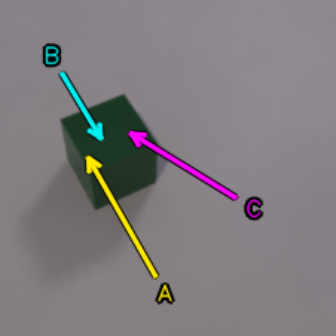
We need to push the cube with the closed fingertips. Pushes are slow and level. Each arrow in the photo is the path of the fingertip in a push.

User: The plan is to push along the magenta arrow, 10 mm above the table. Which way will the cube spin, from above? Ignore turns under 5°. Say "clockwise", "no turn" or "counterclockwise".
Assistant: counterclockwise
